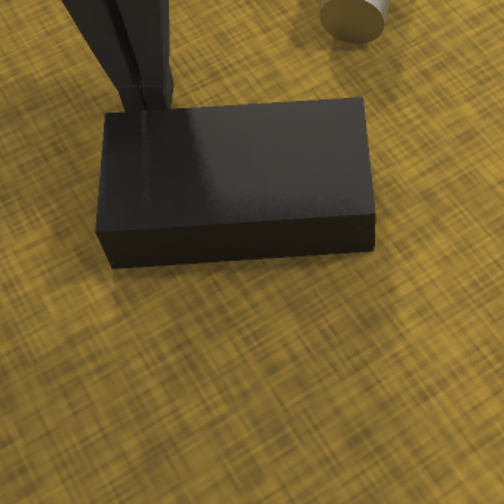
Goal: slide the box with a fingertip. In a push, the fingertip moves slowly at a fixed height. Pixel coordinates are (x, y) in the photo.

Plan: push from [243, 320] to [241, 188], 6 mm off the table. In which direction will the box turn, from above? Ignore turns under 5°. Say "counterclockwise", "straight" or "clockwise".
straight
